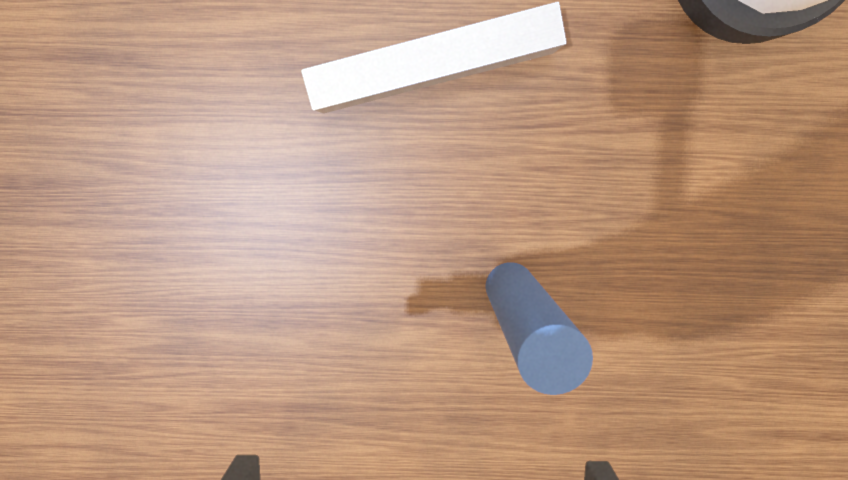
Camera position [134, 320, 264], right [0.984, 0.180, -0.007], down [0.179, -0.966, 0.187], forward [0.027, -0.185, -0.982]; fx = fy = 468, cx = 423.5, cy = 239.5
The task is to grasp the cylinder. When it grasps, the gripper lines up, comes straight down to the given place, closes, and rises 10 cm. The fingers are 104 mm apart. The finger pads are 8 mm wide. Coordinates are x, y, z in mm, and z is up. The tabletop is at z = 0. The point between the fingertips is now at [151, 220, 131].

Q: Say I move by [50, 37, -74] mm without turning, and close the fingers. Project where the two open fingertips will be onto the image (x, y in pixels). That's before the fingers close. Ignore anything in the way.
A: [431, 311] and [654, 314]

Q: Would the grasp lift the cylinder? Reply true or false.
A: true
